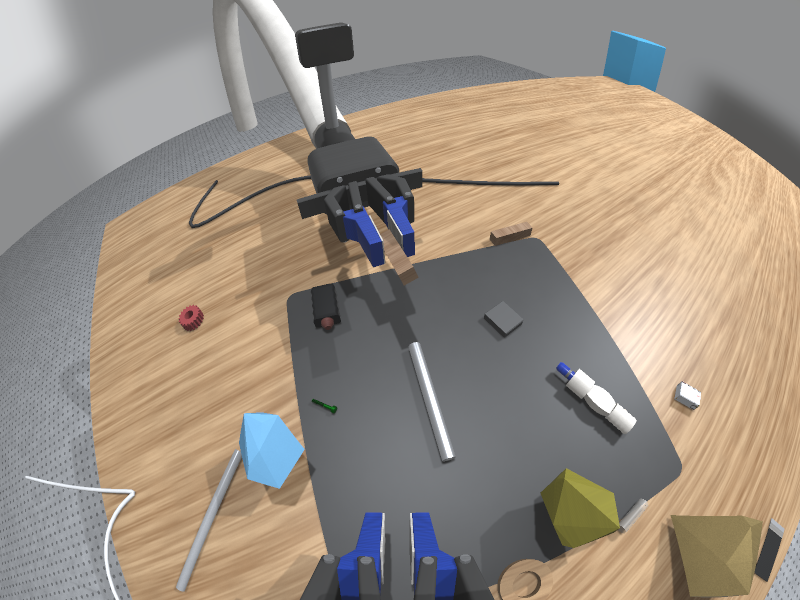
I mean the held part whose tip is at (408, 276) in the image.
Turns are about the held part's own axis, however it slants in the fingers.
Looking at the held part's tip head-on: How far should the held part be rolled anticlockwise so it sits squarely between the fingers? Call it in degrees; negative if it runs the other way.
-17

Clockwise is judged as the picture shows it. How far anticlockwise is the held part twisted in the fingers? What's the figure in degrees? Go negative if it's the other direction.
+17

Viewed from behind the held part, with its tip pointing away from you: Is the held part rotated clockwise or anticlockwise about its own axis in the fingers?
clockwise

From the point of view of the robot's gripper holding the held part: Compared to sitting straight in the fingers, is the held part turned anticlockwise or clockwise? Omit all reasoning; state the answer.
clockwise
